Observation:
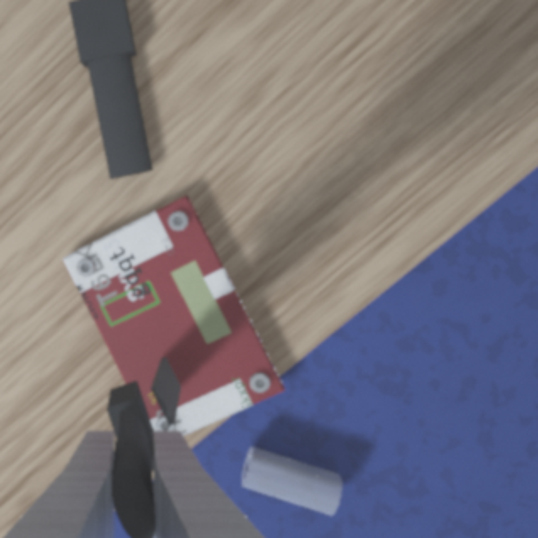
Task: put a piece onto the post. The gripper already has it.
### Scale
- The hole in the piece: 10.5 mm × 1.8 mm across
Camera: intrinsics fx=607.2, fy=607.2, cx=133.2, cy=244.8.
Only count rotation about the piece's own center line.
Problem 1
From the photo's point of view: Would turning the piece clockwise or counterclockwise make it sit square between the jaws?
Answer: Clockwise
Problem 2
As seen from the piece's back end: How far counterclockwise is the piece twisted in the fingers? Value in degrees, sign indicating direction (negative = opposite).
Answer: 18.7
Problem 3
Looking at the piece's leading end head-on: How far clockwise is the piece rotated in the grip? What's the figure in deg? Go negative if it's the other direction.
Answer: 18.7
